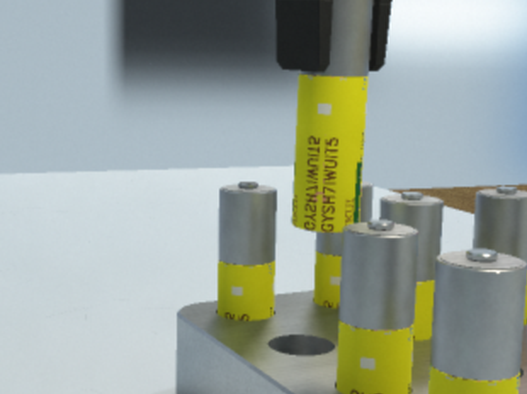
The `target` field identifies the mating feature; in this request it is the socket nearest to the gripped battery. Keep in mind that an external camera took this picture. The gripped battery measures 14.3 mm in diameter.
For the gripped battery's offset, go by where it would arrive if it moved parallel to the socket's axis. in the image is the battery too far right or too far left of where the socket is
too far right

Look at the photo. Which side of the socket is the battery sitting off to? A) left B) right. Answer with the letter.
B

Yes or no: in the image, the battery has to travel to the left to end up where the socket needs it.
Yes

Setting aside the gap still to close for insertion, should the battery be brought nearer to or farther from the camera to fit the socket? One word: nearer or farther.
farther
